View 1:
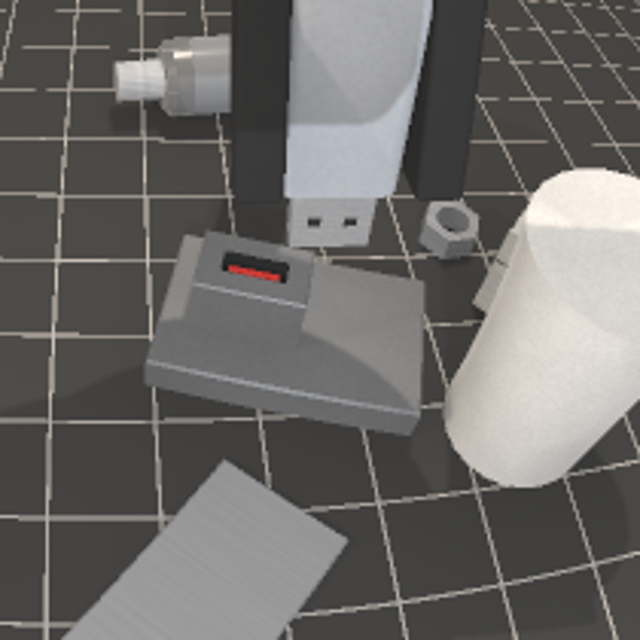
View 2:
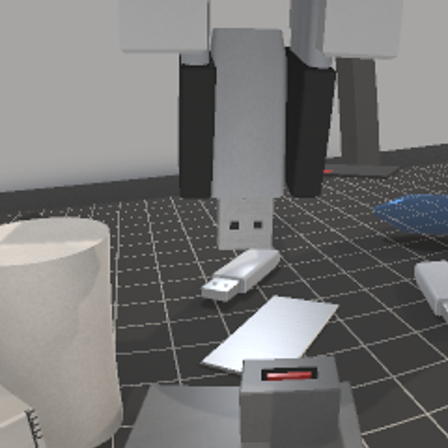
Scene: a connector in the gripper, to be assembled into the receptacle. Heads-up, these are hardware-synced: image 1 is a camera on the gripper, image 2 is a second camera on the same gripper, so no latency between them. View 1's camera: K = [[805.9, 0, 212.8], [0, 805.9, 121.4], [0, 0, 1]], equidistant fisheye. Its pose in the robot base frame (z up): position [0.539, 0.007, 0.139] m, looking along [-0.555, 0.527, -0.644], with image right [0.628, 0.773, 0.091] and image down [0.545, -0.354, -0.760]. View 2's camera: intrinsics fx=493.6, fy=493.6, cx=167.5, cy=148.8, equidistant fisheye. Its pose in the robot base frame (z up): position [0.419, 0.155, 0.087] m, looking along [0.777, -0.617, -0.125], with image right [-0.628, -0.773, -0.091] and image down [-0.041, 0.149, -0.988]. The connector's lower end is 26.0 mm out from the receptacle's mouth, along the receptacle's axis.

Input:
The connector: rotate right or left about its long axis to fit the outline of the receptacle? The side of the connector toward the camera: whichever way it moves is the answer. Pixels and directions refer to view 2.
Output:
Left

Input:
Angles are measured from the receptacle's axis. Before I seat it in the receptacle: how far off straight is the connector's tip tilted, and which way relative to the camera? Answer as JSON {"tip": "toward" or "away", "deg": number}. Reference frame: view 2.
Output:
{"tip": "toward", "deg": 2.1}

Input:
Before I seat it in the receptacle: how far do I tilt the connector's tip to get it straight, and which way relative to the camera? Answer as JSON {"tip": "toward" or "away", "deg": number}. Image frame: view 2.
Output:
{"tip": "away", "deg": 2.1}

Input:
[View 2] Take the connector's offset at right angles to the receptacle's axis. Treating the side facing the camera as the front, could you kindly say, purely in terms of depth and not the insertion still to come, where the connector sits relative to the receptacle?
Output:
Behind it

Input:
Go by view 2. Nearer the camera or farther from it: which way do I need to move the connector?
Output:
Nearer the camera.

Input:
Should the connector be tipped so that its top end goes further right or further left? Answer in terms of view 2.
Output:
left

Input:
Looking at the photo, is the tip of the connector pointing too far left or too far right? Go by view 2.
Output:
It's pointing too far left.

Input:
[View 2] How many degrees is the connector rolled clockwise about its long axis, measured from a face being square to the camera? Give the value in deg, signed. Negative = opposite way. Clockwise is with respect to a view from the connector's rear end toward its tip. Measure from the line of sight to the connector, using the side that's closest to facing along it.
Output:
-9.2
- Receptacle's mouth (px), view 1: (255, 266)
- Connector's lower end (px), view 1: (326, 235)
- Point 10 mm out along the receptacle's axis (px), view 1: (262, 231)
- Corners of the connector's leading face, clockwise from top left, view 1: (286, 225), (363, 224), (367, 246), (288, 247)
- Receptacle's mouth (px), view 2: (289, 373)
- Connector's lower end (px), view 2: (243, 246)
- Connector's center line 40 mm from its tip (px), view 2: (247, 68)
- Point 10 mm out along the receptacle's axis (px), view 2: (289, 335)
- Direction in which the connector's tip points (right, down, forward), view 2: [0.00, 0.99, 0.10]
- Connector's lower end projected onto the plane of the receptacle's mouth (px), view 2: (248, 345)
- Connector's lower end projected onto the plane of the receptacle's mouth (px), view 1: (298, 333)
